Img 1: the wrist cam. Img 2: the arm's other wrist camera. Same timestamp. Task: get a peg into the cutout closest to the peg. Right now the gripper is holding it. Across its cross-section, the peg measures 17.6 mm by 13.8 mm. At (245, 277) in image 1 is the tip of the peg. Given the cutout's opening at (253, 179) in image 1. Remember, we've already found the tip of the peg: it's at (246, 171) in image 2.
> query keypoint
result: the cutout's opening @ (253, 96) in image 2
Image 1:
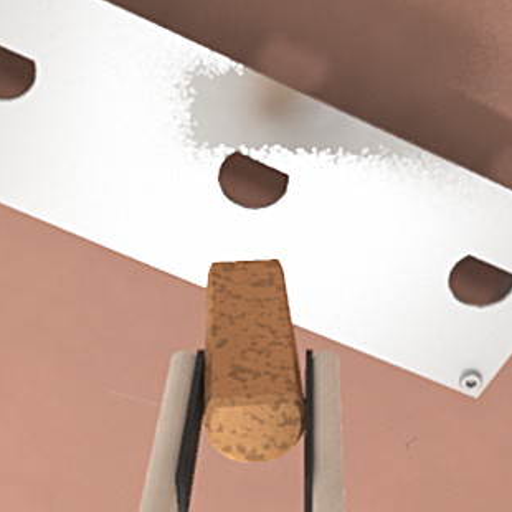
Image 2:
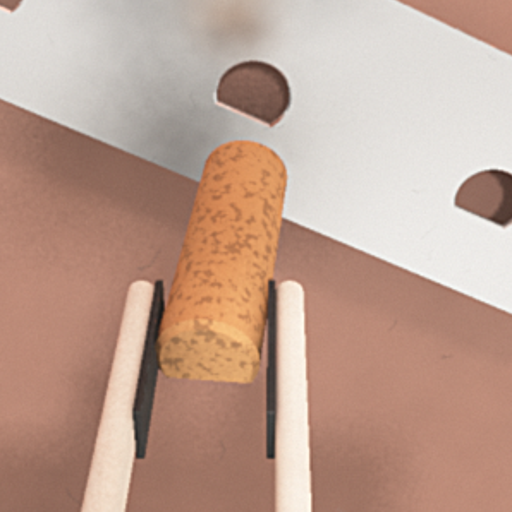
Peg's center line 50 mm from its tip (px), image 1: (254, 409)
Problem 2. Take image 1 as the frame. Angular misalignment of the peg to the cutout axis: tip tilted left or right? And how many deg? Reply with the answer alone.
Left, 6°
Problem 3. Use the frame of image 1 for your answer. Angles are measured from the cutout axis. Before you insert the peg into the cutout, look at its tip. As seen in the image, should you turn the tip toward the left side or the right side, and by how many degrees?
The right side, 6 degrees
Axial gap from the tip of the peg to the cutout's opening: 42.3 mm
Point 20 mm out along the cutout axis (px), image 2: (253, 130)
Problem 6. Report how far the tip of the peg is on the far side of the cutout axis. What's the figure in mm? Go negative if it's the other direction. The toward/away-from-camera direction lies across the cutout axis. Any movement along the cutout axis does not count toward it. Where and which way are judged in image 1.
0.4
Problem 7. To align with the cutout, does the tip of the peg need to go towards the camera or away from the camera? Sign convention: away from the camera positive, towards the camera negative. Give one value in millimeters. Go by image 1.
-0.4
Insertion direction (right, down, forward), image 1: [0.03, -0.50, 0.87]
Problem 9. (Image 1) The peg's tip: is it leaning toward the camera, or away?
away
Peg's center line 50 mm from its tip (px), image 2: (209, 344)
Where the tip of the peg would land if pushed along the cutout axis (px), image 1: (260, 182)
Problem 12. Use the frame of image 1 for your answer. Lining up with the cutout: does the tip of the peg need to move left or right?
Left
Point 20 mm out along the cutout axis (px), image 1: (246, 220)
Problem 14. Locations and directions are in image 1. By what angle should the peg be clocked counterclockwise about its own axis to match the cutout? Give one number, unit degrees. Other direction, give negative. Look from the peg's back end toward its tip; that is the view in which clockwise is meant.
-27
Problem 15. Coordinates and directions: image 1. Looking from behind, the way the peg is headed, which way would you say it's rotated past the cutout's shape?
Counterclockwise.
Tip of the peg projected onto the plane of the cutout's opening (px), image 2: (246, 93)
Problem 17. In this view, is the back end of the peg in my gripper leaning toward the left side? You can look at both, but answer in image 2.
Yes
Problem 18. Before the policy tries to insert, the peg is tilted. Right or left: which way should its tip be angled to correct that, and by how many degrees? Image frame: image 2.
Left, 7 degrees
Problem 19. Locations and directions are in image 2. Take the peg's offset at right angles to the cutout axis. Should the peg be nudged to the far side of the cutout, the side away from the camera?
Yes
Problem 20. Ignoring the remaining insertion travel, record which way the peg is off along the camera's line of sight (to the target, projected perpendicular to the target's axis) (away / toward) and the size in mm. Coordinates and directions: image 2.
Toward, 0.7 mm
